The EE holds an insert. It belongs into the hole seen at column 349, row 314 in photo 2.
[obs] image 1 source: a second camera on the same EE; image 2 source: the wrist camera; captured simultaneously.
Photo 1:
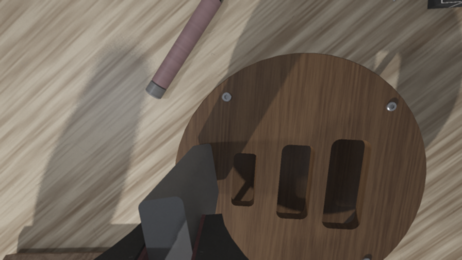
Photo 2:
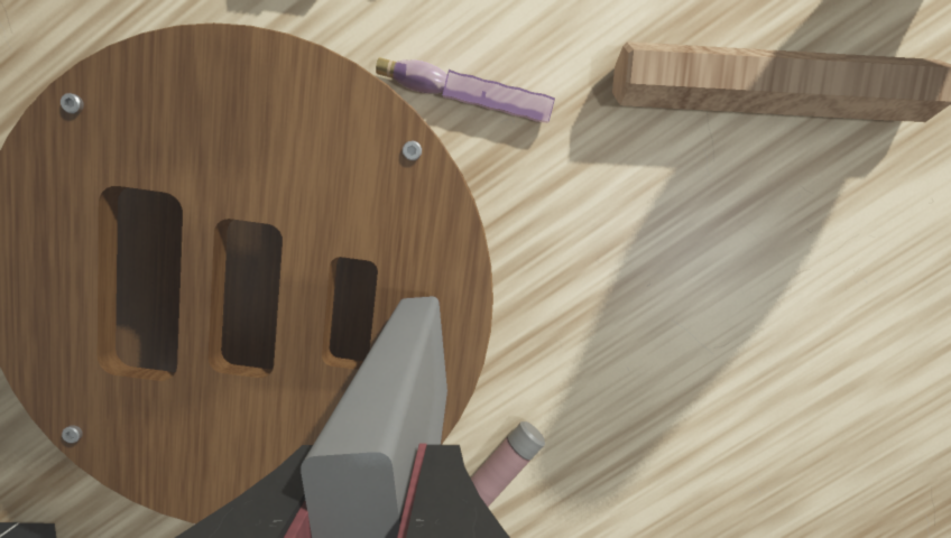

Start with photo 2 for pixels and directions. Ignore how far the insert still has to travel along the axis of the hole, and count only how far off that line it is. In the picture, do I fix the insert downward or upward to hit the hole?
Fix it upward in the picture.
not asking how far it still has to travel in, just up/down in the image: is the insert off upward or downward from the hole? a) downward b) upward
a
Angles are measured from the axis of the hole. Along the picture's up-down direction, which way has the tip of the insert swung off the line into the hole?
Upward
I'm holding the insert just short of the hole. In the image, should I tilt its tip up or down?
Down
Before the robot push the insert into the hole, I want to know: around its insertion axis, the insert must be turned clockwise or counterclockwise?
Clockwise
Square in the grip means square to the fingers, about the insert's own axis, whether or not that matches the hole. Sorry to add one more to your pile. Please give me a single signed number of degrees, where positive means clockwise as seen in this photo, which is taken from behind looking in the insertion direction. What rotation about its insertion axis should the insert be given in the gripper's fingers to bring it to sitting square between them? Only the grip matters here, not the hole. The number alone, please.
4
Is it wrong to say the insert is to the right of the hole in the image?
No
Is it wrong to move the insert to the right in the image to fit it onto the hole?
Yes
